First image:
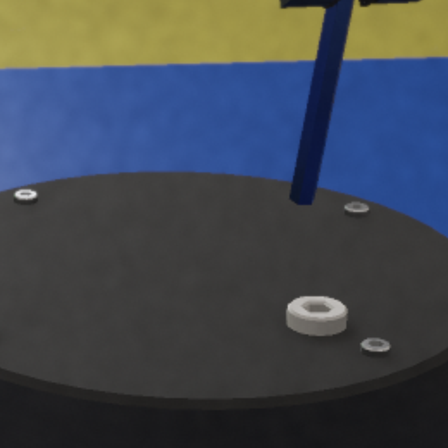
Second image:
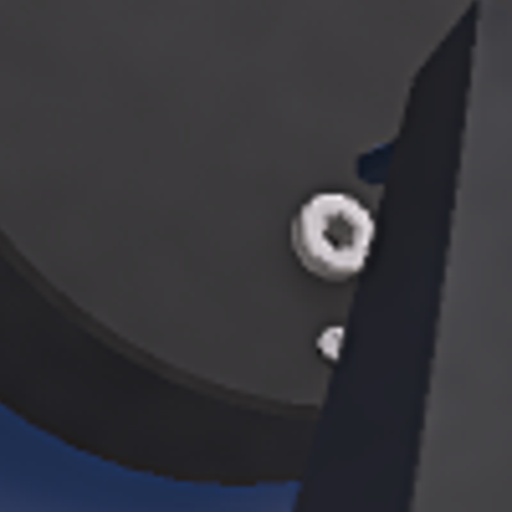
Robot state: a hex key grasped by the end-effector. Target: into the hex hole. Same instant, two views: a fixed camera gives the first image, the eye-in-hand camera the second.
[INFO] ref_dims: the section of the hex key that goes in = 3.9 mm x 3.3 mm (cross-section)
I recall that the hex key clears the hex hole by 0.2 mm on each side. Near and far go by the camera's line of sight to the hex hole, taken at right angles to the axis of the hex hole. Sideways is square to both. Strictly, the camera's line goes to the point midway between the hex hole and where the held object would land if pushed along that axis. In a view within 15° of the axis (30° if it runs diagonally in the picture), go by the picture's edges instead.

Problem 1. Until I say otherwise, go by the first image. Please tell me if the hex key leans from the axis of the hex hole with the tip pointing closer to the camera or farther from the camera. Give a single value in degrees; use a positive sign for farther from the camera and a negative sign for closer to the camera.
13.5

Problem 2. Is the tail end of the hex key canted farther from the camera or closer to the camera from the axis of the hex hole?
closer

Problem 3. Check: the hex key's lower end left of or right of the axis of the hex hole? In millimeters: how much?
3 mm left

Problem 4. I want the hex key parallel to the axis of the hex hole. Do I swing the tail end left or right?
left

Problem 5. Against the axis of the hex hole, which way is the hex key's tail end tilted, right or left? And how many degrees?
6.4° right

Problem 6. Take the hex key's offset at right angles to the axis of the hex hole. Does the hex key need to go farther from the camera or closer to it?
Farther from the camera, by 5 mm.

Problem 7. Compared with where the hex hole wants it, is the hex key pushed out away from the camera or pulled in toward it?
Pulled in

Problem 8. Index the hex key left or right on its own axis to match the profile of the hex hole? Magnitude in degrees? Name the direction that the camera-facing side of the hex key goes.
Can't tell exactly from this view: somewhere between 32.0° left and 2.0° left. I'd look again from closer, or from another side.
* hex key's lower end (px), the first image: x=301, y=199
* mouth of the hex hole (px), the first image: x=317, y=306
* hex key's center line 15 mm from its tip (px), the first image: x=319, y=111
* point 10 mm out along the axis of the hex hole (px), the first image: x=321, y=244
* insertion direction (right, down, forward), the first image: [0.01, 0.92, 0.40]
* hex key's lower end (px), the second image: x=371, y=168
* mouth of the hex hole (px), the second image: x=340, y=231
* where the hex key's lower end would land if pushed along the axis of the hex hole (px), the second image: x=292, y=233
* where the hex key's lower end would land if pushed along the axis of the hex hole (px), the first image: x=294, y=317
